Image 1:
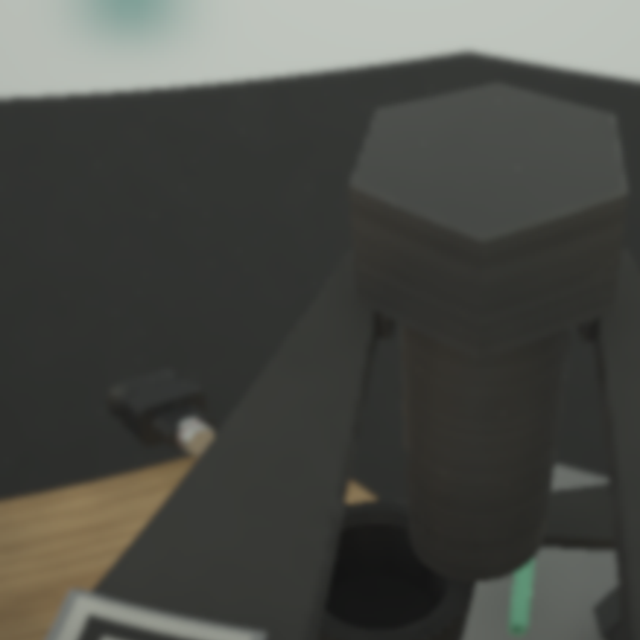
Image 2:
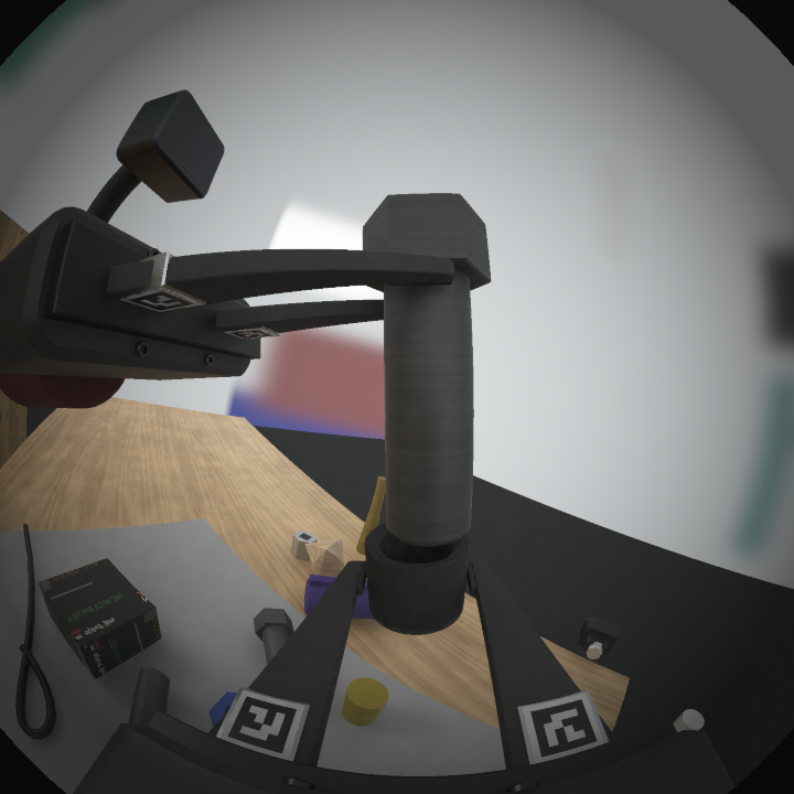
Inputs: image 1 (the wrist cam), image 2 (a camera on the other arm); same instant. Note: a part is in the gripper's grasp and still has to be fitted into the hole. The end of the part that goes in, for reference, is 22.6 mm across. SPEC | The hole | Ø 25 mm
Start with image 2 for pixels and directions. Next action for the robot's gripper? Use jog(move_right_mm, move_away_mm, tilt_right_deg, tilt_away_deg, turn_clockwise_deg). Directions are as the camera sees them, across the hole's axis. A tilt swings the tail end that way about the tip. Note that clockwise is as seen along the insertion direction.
jog(-3.4, 15.8, 0, -4, 0)
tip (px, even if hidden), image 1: (476, 535)
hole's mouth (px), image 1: (378, 570)
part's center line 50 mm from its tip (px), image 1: (485, 353)
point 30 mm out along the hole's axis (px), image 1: (383, 486)
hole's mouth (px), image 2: (417, 539)
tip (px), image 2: (428, 531)
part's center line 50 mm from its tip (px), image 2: (428, 342)
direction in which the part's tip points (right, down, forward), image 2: [0.01, 1.00, 0.01]
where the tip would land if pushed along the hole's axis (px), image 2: (427, 566)
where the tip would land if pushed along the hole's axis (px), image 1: (470, 565)
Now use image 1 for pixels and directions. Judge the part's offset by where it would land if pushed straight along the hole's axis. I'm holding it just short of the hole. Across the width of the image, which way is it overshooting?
To the right.
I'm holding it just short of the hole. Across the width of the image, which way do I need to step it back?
To the left.
